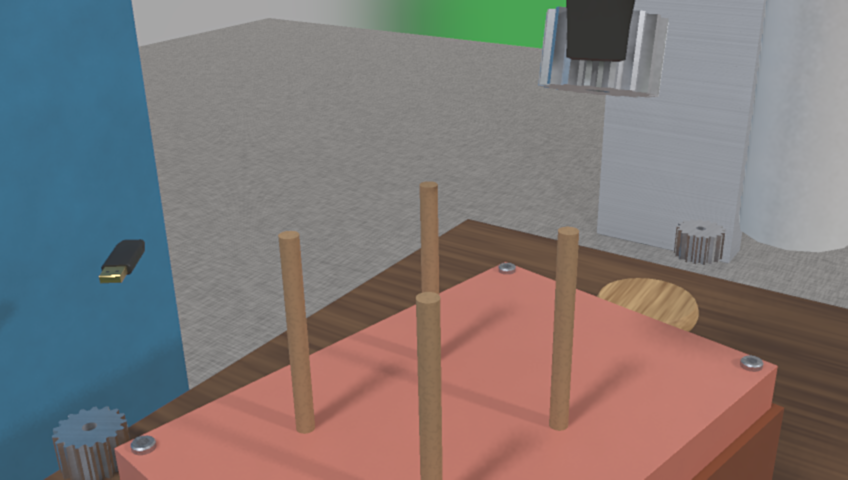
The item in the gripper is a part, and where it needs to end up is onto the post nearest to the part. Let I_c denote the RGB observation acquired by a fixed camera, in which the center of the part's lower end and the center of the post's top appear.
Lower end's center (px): (597, 90)
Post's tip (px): (568, 230)
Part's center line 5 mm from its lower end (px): (600, 68)
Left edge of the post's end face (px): (557, 230)
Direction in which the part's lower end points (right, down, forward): [-0.10, 0.99, 0.12]
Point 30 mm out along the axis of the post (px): (574, 109)
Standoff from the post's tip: 0.0343 m
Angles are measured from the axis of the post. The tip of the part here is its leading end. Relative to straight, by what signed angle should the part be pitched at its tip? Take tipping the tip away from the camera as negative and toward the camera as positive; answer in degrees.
-18°
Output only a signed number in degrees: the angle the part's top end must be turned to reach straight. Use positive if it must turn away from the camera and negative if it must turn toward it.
-18
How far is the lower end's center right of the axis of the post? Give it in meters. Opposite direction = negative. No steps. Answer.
0.0049
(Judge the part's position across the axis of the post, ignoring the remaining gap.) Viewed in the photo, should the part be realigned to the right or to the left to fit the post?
Left
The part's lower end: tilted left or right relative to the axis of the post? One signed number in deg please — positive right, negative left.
-4
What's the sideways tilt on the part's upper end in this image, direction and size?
Right, 4°
